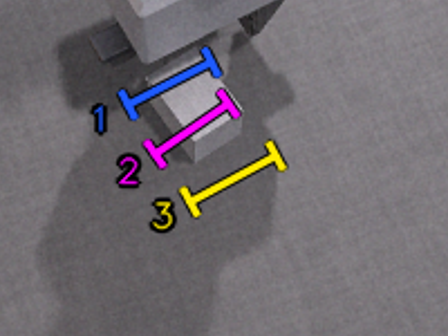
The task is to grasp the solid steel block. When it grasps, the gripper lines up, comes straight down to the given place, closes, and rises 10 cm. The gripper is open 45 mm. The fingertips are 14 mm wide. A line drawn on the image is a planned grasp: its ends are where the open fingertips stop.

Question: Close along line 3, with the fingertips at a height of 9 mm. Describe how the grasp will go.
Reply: The fingers miss it, and close on air.
